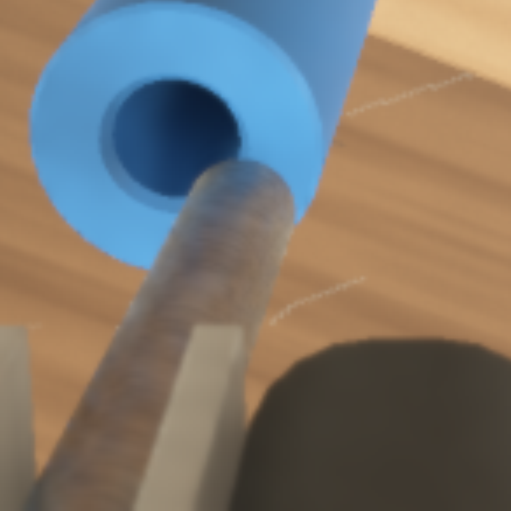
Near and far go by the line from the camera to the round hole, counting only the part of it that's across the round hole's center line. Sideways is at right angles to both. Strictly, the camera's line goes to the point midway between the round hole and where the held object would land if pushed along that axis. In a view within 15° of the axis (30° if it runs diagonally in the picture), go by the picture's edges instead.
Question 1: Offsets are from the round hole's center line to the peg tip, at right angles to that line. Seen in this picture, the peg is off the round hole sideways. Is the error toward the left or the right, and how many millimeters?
Toward the right, 5.1 mm

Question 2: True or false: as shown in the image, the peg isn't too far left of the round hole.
True

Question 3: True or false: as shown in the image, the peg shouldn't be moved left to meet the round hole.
False

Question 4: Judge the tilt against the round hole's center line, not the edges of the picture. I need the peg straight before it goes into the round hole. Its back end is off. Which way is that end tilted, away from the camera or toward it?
Toward the camera.
